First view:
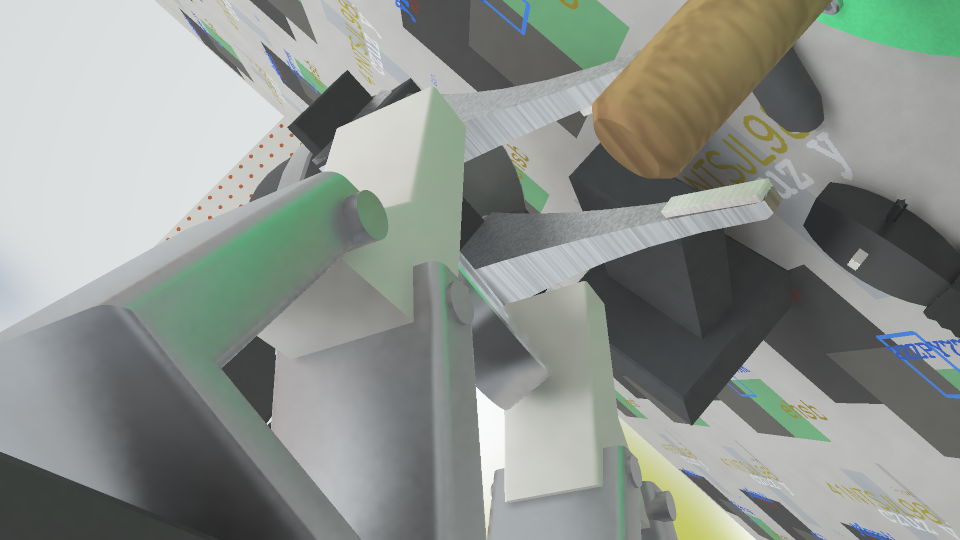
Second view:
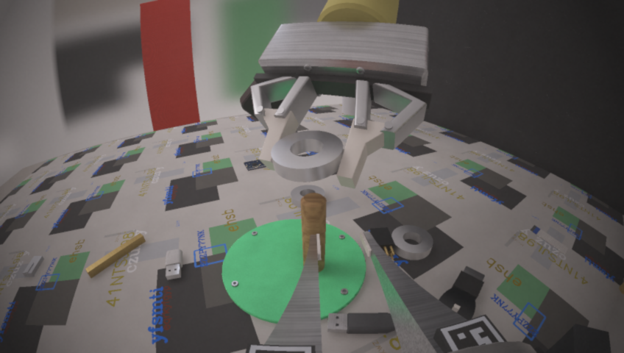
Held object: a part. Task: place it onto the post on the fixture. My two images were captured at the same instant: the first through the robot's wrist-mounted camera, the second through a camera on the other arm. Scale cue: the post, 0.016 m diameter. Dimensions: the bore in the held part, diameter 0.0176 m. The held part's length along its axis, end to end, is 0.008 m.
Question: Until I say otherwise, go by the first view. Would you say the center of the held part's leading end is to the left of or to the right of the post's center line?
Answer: Left
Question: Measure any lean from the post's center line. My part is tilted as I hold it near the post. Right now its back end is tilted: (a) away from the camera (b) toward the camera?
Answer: a
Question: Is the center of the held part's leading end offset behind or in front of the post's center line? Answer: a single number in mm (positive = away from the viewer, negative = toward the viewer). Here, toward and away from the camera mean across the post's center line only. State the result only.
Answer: 5
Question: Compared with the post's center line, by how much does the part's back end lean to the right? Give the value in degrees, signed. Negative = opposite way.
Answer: -9
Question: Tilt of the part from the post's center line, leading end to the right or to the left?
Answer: Right
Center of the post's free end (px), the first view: (626, 149)
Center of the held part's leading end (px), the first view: (470, 271)
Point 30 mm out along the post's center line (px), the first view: (486, 303)
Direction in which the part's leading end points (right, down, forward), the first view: [0.78, -0.63, -0.03]
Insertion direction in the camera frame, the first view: [0.67, -0.73, 0.14]
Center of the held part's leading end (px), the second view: (308, 160)
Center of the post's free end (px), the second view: (313, 197)
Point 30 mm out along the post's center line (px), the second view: (312, 151)
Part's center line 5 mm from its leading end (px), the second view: (307, 152)
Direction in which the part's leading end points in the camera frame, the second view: [0.12, 0.79, 0.61]
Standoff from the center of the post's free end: 27 mm
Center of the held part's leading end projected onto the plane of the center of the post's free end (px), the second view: (309, 203)
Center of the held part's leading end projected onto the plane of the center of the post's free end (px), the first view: (593, 137)
